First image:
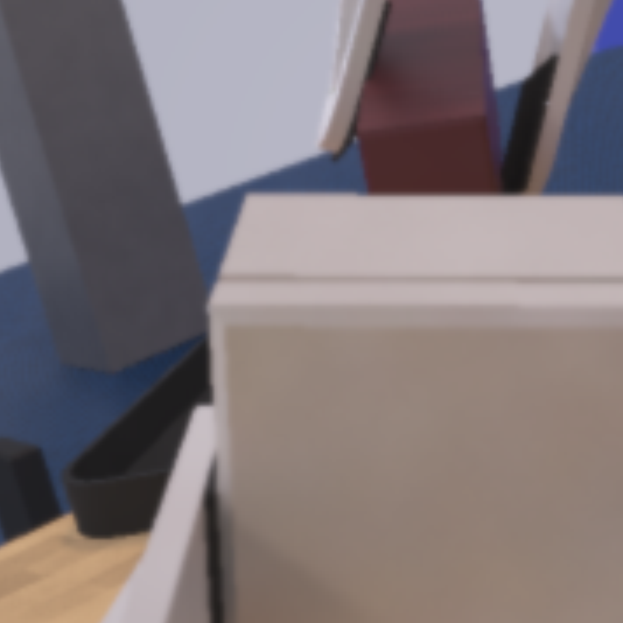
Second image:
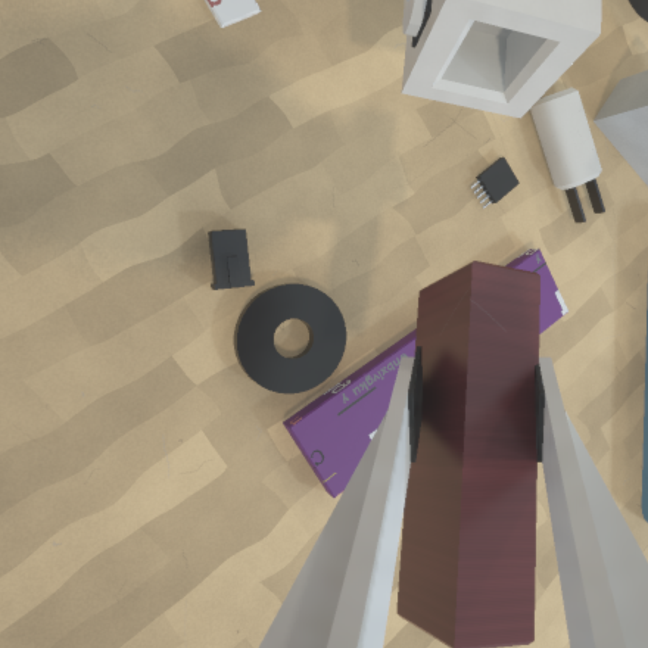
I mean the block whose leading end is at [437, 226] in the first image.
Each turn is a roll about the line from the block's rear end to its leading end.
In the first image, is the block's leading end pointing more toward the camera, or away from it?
Toward
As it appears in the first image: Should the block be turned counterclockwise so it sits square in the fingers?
No
